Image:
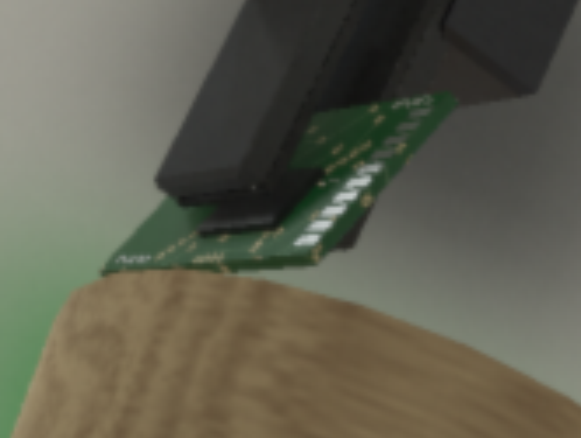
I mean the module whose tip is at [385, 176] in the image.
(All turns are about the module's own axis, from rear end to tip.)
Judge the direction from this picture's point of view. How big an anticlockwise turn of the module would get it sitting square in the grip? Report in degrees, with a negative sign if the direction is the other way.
16

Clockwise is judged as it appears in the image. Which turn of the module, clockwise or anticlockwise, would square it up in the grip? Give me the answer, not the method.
Anticlockwise

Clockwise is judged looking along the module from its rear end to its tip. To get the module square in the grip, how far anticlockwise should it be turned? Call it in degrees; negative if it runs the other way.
-16
